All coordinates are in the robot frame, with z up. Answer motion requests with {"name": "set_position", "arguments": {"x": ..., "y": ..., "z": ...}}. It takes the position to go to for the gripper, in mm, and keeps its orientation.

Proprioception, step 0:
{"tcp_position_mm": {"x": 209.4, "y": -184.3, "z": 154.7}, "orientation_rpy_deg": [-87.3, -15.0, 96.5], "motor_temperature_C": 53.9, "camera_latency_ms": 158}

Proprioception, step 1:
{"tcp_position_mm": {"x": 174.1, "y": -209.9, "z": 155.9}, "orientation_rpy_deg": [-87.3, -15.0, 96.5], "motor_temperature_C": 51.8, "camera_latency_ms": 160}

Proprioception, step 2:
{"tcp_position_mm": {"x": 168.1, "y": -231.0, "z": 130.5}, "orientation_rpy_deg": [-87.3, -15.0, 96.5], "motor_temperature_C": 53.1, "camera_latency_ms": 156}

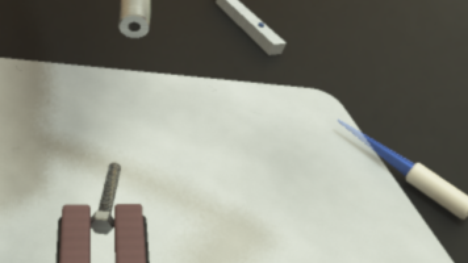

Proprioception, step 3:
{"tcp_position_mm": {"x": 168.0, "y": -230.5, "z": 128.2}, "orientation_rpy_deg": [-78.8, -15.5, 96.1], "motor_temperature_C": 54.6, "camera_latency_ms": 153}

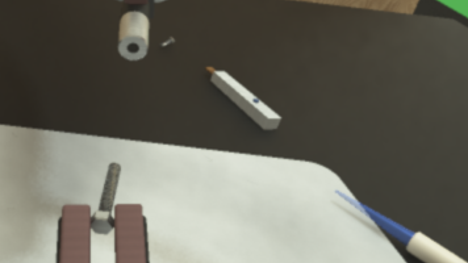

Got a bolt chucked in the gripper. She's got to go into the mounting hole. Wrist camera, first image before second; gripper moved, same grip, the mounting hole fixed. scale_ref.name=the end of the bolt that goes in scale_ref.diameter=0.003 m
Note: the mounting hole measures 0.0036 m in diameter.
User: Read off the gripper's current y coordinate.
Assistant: -230.5
